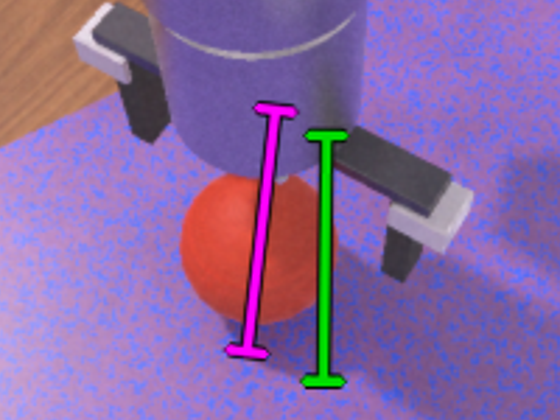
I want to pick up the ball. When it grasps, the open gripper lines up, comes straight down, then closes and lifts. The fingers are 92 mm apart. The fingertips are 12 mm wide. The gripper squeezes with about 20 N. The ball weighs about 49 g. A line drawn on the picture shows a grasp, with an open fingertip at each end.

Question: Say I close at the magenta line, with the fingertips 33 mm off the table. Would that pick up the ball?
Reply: Yes
